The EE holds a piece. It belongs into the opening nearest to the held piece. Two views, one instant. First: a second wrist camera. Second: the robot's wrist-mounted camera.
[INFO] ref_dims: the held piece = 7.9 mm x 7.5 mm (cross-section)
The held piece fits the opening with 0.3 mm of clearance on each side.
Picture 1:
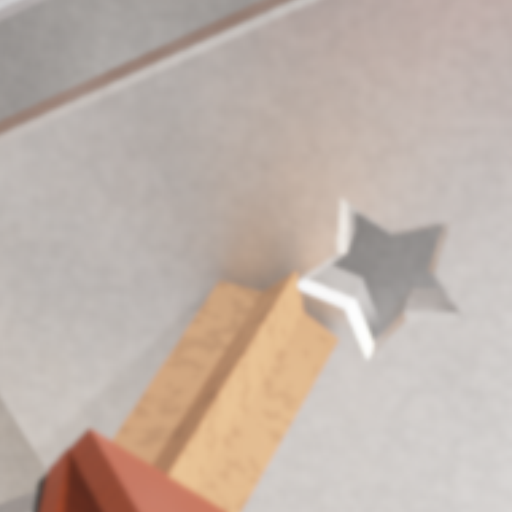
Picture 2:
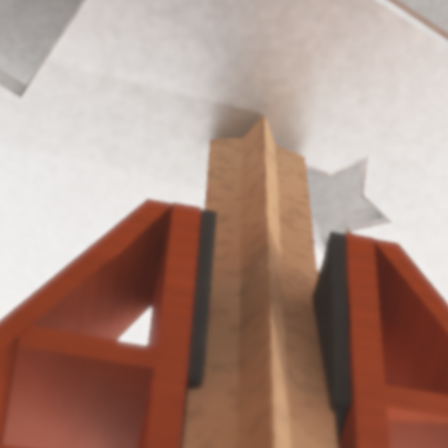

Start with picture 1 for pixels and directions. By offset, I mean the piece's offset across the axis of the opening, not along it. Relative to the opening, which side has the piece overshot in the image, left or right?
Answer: Left

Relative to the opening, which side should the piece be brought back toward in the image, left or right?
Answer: Right

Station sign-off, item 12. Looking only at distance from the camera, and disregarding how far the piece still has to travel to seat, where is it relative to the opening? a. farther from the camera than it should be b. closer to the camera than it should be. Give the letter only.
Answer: a

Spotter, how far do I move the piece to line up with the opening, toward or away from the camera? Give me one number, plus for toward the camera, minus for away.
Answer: +5.4 mm

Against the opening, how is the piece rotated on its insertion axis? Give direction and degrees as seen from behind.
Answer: Anticlockwise 23.0°

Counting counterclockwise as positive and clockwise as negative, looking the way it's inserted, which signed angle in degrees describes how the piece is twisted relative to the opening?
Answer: 23.0°

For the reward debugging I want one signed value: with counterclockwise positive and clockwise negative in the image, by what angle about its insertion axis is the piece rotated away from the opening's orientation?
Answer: 23.0°

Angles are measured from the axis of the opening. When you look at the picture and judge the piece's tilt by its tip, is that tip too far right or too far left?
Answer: The tip is too far right.

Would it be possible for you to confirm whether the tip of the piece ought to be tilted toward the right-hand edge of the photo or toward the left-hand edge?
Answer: It ought to be tilted toward the left-hand edge.
